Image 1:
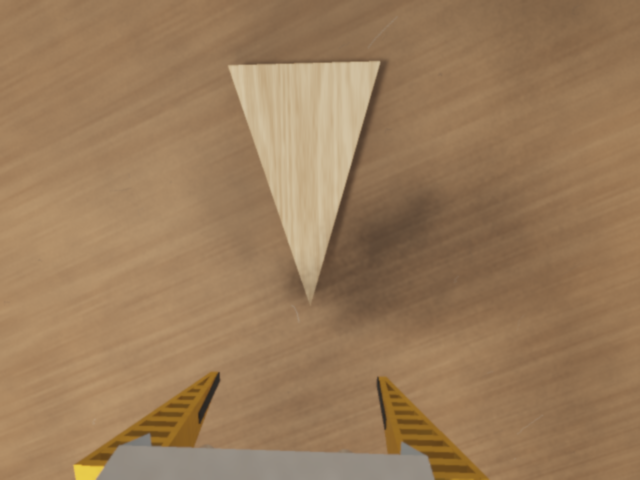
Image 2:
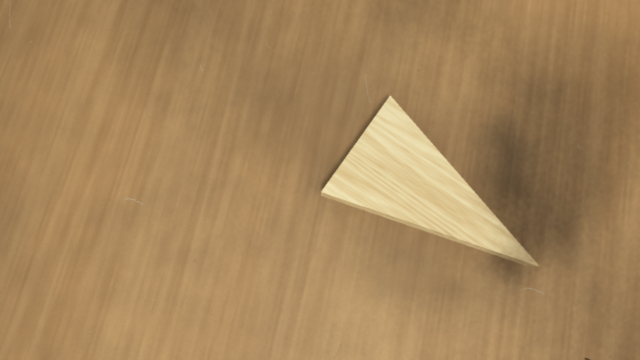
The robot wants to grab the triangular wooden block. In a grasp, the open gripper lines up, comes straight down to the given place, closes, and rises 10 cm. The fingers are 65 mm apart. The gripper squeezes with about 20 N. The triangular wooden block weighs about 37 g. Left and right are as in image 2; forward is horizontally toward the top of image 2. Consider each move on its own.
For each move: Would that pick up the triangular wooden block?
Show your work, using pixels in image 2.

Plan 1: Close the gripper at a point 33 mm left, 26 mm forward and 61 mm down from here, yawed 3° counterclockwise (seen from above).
Open fingertips: [452, 281] and [508, 186]
Their height above the table: 5 mm
Way in: clear.
The fingers overlap it by 10 mm from their tips.
Width at the pads: 19 mm
Once gripped, the pads press on it about 15° from head-on.
Weight: about 37 g
Center of mass: [412, 184], 48 mm horizontally from the middle of where it's gripped
The pads can hold that.
Answer: Yes.

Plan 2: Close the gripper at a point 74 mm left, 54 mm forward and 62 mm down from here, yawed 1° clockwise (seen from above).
Open fingertips: [374, 229] and [439, 144]
Their height above the table: 4 mm
Way in: clear.
The fingers overlap it by 11 mm from their tips.
Width at the pads: 48 mm
Once gripped, the pads press on it about 15° from head-on.
Weight: about 37 g
Center of mass: [412, 184], 1 mm horizontally from the middle of where it's gripped
The pads can hold that.
Answer: Yes.

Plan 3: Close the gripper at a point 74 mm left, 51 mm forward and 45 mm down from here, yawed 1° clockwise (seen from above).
Open fingertips: [378, 233] and [448, 141]
Their height above the table: 21 mm
Way in: clear.
Between the pads: nothing. They close 6 mm short of it.
Answer: No.

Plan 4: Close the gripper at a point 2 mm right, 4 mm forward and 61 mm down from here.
Open fingertips: [516, 322] and [576, 227]
Their height above the table: 5 mm
Way in: clear.
Between the pads: nothing. They close 8 mm to the side of it.
Answer: No.

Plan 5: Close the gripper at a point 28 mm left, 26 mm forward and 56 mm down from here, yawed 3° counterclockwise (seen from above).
Open fingertips: [465, 282] and [522, 185]
Their height above the table: 10 mm
Way in: clear.
The fingers overlap it by 4 mm from their tips.
Width at the pads: 16 mm
Once gripped, the pads press on it about 15° from head-on.
Weight: about 37 g
Center of mass: [412, 184], 53 mm horizontally from the middle of where it's gripped
The pads can hold that.
Answer: Yes.

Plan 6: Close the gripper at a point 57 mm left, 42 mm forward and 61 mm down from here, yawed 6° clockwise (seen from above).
Open fingertips: [402, 247] and [473, 165]
Their height above the table: 5 mm
Way in: clear.
The fingers overlap it by 10 mm from their tips.
Width at the pads: 36 mm
Once gripped, the pads press on it about 15° from head-on.
Weight: about 37 g
Center of mass: [412, 184], 20 mm horizontally from the middle of where it's gripped
The pads can hold that.
Answer: Yes.

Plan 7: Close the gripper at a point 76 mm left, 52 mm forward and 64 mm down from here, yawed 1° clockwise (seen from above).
Open fingertips: [371, 232] and [436, 147]
Their height above the table: 2 mm
Way in: clear.
The fingers overlap it by 12 mm from their tips.
Width at the pads: 49 mm
Once gripped, the pads press on it about 15° from head-on.
Weight: about 37 g
Center of mass: [412, 184], 2 mm horizontally from the middle of where it's gripped
The pads can hold that.
Answer: Yes.

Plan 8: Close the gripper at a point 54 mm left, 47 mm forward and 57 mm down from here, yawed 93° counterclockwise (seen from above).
Open fingertips: [397, 164] and [495, 227]
Their height above the table: 10 mm
Way in: a finger hits the triangular wooden block at [497, 230].
Answer: No.
